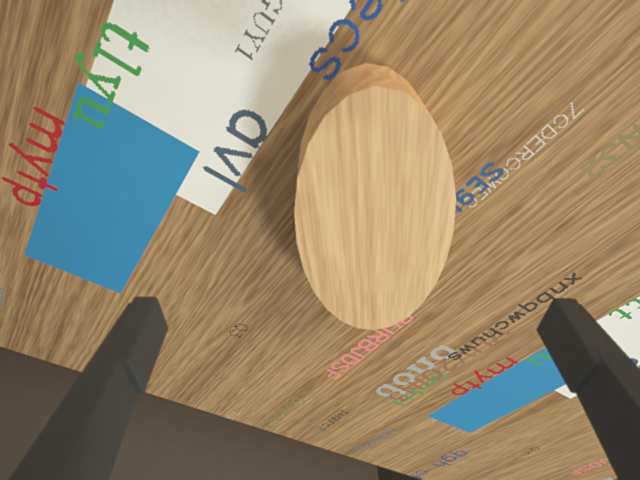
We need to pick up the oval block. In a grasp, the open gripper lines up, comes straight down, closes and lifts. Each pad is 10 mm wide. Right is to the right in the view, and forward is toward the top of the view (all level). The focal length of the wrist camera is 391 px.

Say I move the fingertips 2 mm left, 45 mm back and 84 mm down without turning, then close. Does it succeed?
No
